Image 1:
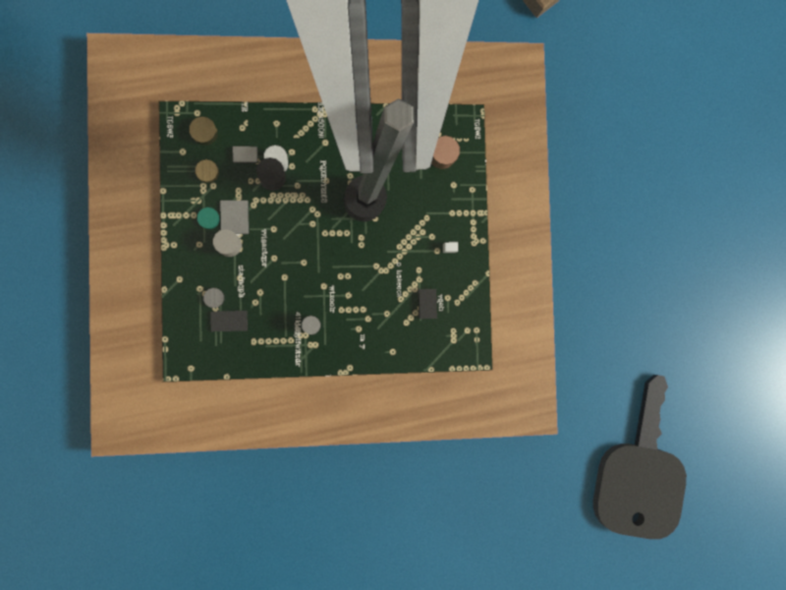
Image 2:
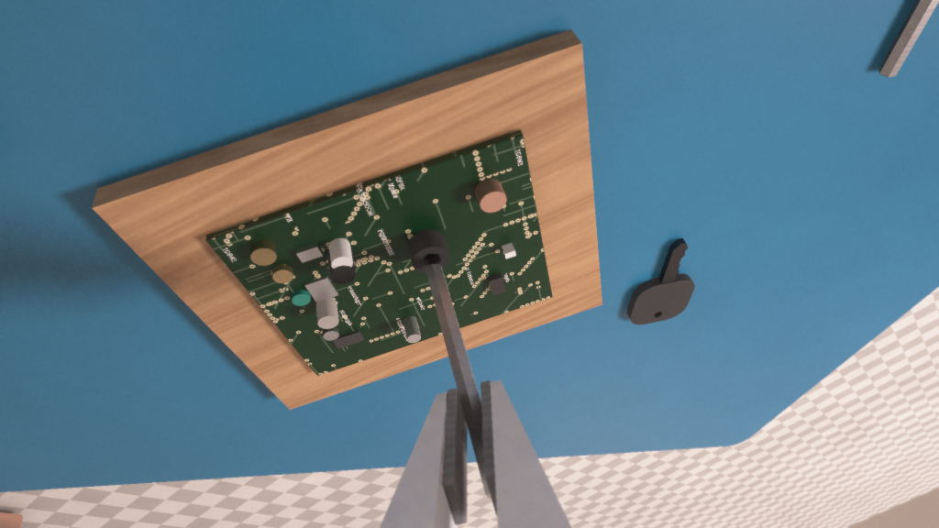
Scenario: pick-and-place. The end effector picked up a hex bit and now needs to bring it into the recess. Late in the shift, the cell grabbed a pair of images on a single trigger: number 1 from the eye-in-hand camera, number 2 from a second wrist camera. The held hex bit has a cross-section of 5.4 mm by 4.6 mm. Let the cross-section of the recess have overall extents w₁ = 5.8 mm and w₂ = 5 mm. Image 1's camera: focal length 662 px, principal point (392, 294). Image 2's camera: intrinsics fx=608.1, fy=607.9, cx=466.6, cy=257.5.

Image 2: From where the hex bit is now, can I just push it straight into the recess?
Yes. It's lined up and straight, so slide it straight in.

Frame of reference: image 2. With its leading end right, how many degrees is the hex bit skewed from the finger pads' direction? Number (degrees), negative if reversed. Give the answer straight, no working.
-6

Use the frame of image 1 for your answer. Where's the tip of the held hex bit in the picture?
(367, 194)

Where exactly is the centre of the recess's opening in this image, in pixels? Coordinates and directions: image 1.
(365, 196)

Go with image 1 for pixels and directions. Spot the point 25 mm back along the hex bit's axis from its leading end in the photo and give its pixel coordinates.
(375, 173)

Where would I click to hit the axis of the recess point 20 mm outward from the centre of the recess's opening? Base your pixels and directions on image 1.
(372, 180)

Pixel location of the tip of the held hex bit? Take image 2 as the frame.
(433, 268)

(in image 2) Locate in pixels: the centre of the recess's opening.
(431, 260)

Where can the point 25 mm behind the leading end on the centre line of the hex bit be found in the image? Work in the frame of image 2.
(452, 336)

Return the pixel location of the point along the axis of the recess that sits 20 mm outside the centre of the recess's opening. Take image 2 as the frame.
(445, 312)

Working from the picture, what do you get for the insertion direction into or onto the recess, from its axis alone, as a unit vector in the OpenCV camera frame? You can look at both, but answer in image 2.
[-0.24, -0.71, 0.66]

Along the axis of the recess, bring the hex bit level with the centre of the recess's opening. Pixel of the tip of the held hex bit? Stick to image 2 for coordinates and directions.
(431, 260)

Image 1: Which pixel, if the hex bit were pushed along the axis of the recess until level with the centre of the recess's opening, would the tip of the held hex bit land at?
(366, 196)
